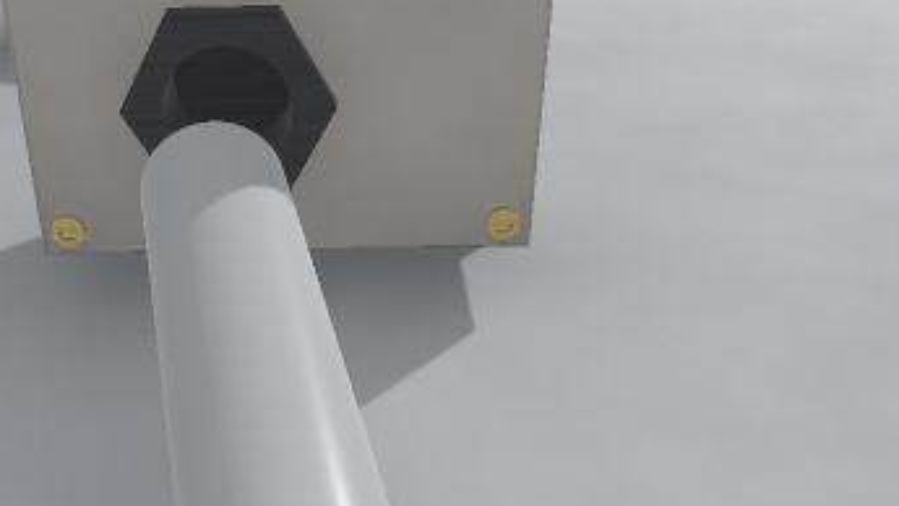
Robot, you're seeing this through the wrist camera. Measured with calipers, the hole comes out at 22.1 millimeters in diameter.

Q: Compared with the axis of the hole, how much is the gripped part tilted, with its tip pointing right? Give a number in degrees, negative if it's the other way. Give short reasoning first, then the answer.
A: Tip at (213,190)
50 mm back along its center line: (256,393)
If it were straight, that would be at (181,366)
The difference has a component of 79.7 px right
At about 8.63 px/mm, that's 79.7 / 8.63 = 9.2 mm
Its back end leans asin(9.2 / 50) = 11° that way, so its tip points left
Answer: -11
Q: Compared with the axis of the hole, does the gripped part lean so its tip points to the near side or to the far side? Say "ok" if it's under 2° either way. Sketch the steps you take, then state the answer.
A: Tip at (213,190)
50 mm back along its center line: (256,393)
If it were straight, that would be at (181,366)
The difference has a component of 17.1 px to the far side
At about 7.27 px/mm, that's 17.1 / 7.27 = 2.4 mm
Its back end leans asin(2.4 / 50) = 3° that way, so its tip points to the near side
Answer: Near side
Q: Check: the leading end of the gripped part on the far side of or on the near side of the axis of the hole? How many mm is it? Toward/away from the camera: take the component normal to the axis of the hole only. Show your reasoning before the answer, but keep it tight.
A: Tip at (213,190), hole at (227,111)
Gap along the axis ≈ 30.2 mm
Pushed straight in, it lands at (226,118)
Its miss has a component of 6.9 px to the far side
Scale that way ≈ 5.72 px/mm
Offset = 6.9 / 5.72 = 1.2 mm
Answer: Far side, 1.2 mm
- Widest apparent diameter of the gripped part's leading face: 145 px
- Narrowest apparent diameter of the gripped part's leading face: 130 px
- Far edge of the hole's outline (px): (216,172)
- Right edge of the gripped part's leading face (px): (283,198)
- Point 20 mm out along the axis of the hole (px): (219,156)
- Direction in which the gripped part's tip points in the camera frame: [-0.16, -0.64, 0.75]
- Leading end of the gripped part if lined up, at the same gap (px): (214,182)
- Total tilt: 11°
